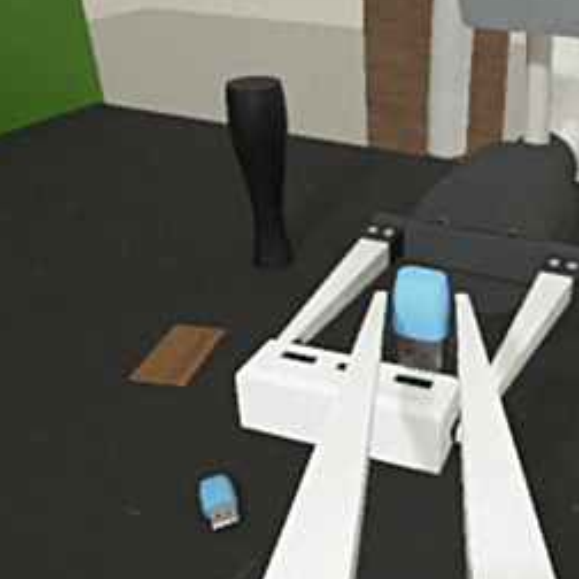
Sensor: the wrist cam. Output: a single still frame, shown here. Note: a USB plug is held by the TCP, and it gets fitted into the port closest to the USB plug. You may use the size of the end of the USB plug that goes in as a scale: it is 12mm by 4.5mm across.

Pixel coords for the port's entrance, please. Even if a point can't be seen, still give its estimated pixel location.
(413,381)

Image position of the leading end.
(419,366)

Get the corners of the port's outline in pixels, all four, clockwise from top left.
(396,373), (435,381), (430,390), (391,381)

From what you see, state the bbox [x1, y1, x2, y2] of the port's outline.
[391, 373, 435, 390]

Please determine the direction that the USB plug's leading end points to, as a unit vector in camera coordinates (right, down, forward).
[-0.02, 0.88, 0.47]

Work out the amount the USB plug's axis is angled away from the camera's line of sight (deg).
55.9

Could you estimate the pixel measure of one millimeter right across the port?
3.3

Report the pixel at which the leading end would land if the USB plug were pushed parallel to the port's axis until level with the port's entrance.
(419,382)

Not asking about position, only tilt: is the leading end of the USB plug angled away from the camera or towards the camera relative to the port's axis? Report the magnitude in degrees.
0.0 deg

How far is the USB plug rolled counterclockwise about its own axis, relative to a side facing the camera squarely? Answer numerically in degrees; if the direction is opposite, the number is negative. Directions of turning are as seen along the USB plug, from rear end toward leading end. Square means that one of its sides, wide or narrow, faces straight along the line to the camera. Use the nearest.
-19.6

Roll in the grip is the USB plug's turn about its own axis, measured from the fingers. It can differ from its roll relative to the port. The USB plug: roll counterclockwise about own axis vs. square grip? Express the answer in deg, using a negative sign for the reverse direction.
-19.3
